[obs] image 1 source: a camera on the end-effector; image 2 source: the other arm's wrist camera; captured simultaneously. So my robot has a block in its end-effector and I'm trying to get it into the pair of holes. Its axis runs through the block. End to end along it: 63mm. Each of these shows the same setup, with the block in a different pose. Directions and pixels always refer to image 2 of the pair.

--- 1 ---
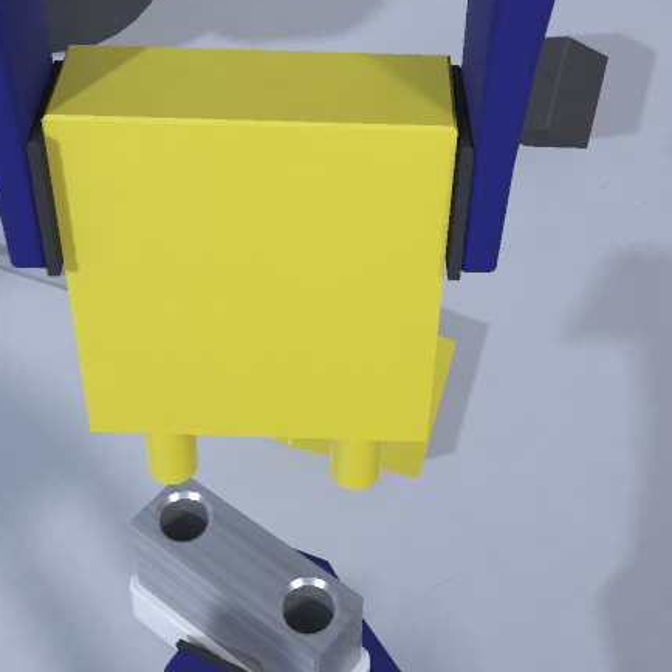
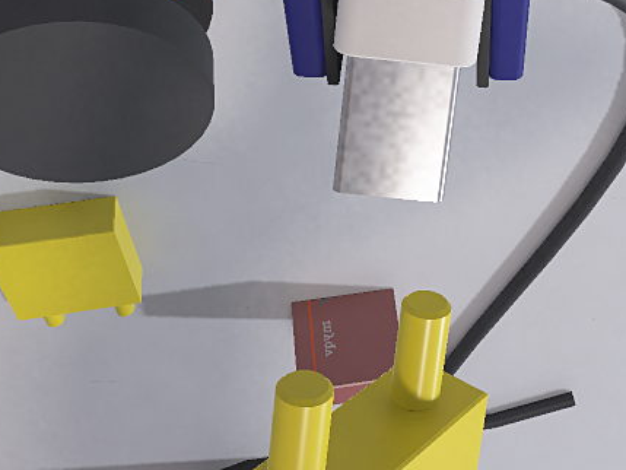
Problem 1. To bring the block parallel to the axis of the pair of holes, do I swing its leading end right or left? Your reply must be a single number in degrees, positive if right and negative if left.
0
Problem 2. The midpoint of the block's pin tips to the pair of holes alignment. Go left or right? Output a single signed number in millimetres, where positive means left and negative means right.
0.5
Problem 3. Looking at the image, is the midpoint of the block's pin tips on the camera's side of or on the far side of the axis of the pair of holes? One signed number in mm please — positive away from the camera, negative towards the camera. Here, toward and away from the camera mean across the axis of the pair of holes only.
-4.8
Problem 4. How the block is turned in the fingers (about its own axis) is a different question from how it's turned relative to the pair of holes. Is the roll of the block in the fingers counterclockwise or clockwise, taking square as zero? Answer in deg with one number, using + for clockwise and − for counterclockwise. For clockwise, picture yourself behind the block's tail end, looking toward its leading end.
2
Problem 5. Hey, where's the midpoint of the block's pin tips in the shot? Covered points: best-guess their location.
(370, 339)

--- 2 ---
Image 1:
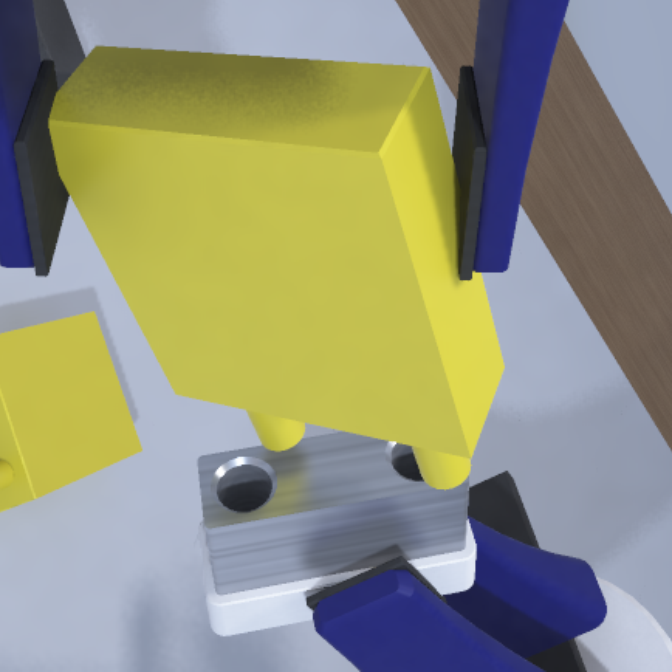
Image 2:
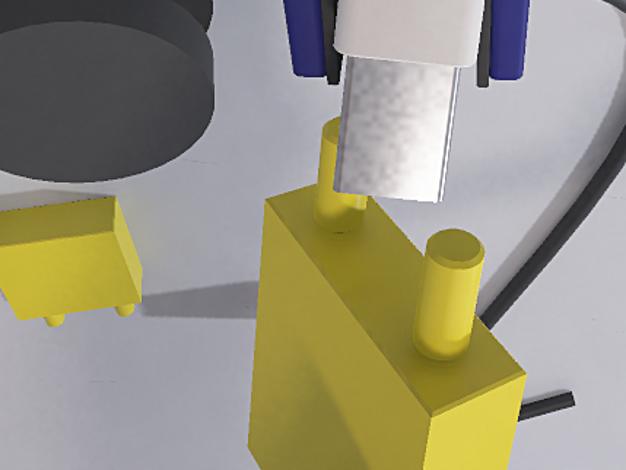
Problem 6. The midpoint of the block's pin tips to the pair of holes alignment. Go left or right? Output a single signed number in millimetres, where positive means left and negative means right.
1.7
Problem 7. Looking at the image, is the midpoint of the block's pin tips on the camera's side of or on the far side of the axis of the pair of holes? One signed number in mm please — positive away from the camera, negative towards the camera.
-4.0
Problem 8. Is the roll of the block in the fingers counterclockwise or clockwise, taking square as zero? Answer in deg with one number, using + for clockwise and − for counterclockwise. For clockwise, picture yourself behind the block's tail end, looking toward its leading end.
24
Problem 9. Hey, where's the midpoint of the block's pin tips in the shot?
(399, 182)

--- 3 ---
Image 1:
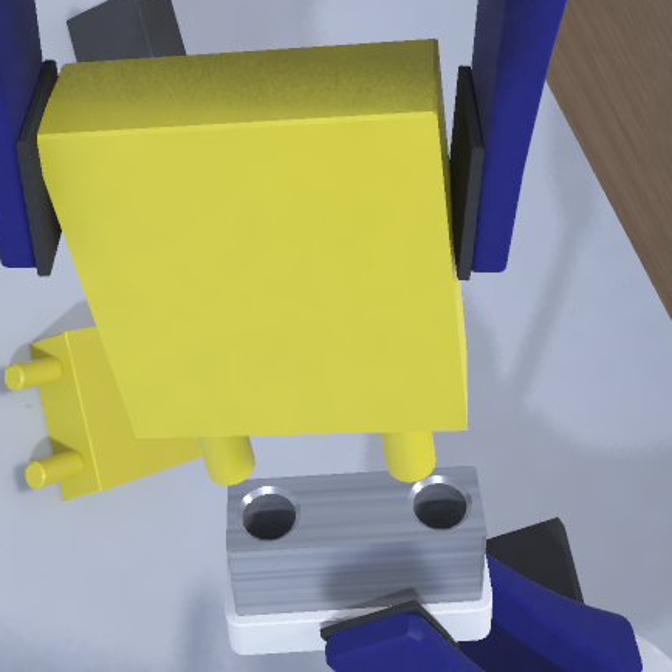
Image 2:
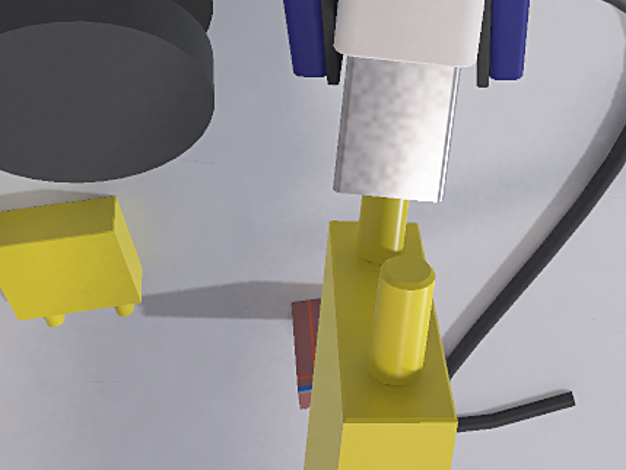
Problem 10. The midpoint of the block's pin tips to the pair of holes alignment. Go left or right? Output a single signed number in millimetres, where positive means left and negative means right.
2.1
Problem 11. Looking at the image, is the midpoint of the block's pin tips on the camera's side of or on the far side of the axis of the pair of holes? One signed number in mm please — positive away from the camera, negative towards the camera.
4.5
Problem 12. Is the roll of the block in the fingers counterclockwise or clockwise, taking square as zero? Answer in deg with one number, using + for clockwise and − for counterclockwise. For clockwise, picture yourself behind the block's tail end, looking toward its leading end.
4
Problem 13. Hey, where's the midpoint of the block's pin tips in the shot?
(398, 211)

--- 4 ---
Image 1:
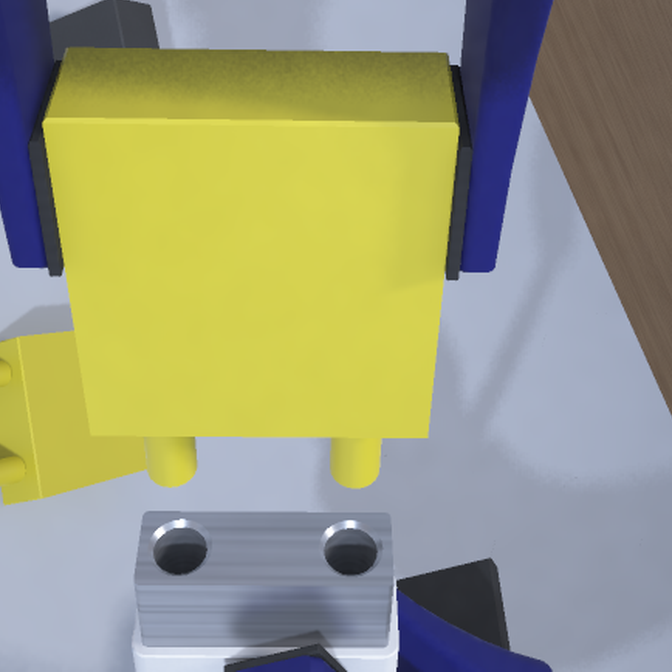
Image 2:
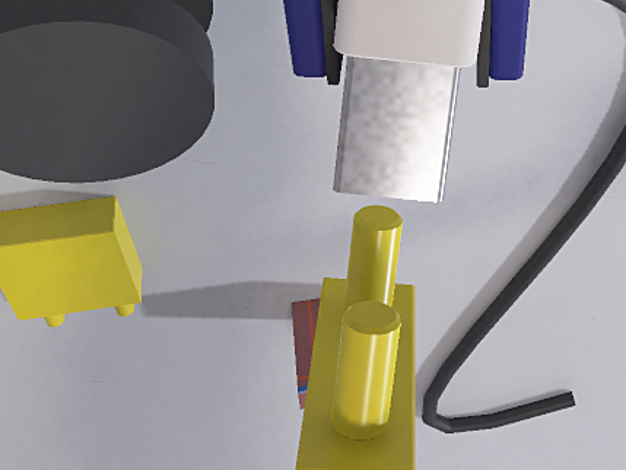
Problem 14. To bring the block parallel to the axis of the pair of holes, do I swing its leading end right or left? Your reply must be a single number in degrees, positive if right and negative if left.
0
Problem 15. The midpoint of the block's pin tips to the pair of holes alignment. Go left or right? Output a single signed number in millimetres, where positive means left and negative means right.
0.0
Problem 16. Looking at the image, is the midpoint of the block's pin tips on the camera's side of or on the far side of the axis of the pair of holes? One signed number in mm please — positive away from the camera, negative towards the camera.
0.0
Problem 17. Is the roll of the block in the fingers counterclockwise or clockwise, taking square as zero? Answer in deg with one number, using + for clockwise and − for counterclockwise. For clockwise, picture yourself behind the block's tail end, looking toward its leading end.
0
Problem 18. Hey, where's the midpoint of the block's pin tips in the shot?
(375, 260)
